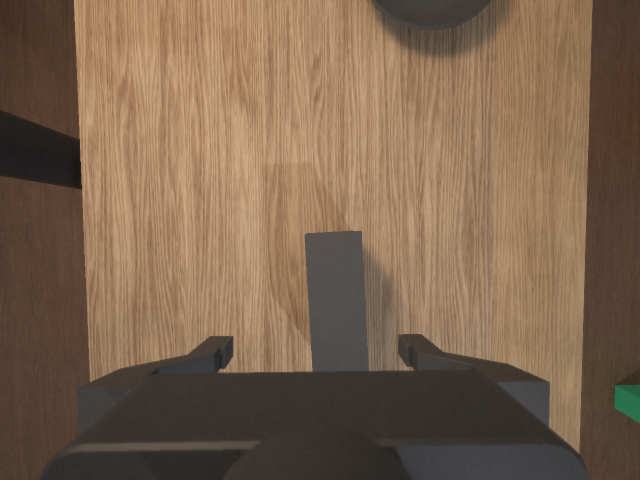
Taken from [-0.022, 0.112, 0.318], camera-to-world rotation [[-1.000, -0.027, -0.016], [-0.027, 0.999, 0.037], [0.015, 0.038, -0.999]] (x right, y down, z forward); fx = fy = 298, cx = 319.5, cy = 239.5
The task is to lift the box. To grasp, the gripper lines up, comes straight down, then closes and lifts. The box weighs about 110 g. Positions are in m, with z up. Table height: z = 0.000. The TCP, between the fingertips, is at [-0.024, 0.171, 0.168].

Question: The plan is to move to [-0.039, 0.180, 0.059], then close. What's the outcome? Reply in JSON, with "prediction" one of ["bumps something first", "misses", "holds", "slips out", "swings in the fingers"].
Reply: {"prediction": "holds"}

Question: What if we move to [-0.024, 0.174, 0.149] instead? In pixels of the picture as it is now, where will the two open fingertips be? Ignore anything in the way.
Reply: [242, 337] and [388, 336]

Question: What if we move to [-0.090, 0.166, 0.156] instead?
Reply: [360, 331] and [511, 330]

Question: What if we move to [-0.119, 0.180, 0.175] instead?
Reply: [421, 373] and [590, 371]

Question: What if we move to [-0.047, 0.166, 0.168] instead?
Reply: [278, 336] and [442, 334]
